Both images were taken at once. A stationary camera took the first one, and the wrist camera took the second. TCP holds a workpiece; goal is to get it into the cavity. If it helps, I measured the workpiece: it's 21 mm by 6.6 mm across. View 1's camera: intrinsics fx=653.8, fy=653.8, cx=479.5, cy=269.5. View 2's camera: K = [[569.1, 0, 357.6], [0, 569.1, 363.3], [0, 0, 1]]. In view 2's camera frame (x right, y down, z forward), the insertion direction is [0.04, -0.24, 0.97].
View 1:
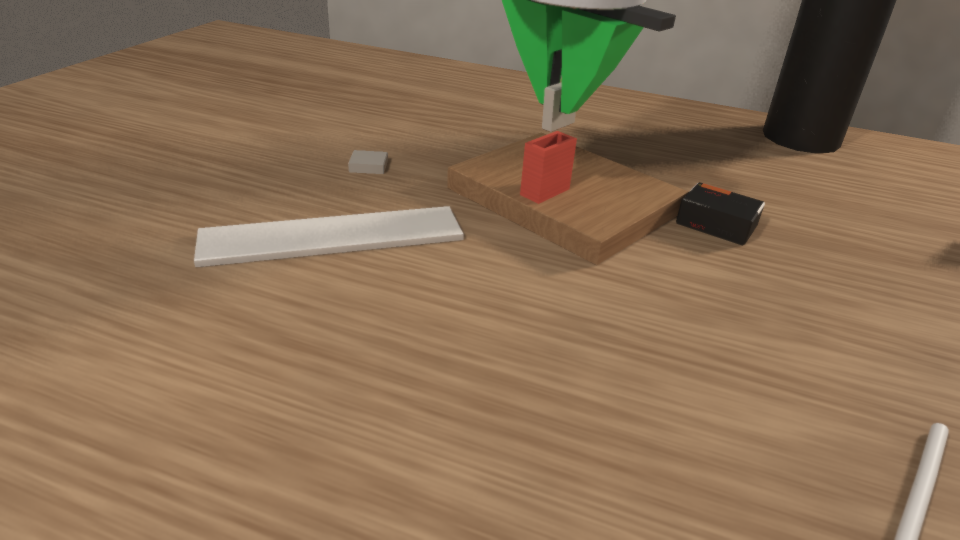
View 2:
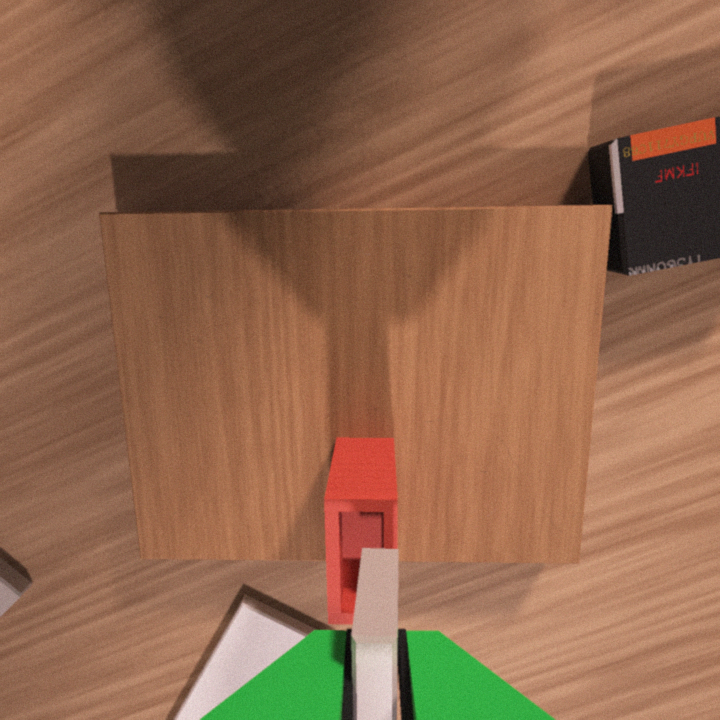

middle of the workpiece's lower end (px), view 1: x=558, y=126
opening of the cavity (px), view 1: x=551, y=140
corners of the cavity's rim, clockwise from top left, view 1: x=531, y=143, x=558, y=133, x=570, y=138, x=544, y=148
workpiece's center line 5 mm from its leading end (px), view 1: x=559, y=117
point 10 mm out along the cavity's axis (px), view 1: x=553, y=123
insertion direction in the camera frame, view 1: [-0.06, 0.83, 0.56]
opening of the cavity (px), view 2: x=361, y=563
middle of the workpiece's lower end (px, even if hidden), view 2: x=380, y=596
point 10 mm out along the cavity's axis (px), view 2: x=360, y=595
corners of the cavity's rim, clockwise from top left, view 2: x=338, y=511, x=383, y=511, x=384, y=613, x=340, y=613
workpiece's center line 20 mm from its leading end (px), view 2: x=375, y=680
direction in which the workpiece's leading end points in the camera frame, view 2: [0.08, -0.25, 0.96]
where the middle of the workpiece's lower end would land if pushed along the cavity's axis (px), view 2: x=380, y=565
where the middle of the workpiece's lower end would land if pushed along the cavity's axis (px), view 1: x=556, y=142

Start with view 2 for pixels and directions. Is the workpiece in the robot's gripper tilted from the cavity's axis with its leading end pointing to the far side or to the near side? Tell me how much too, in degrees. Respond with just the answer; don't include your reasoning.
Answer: near side, 1°

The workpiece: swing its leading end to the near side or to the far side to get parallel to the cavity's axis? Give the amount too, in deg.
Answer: far side, 1°

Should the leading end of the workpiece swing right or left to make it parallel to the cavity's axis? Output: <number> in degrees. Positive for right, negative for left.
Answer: -2

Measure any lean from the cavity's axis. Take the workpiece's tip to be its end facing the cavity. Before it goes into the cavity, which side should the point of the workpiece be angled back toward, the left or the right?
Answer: It should be angled back toward the left.
